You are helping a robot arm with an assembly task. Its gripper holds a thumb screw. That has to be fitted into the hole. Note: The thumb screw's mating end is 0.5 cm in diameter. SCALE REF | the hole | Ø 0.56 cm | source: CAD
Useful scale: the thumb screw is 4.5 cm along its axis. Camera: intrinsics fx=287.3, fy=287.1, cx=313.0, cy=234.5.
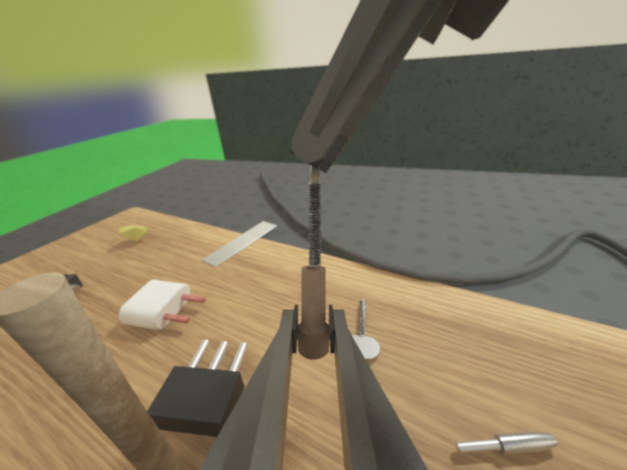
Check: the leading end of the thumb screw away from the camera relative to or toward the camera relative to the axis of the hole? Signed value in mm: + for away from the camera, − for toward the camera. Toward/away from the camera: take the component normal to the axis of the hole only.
-1.6
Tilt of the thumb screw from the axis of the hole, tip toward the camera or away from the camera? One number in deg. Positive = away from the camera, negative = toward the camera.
+2
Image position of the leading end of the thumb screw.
[314, 264]
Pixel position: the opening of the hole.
[313, 268]
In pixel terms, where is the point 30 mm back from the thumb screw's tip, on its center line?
[314, 184]
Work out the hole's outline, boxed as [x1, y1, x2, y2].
[306, 266, 320, 270]
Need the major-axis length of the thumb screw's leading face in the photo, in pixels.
13 px
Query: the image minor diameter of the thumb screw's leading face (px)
4 px
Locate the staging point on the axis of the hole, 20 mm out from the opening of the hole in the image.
[313, 216]
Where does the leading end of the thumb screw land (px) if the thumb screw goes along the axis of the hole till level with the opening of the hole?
[314, 269]
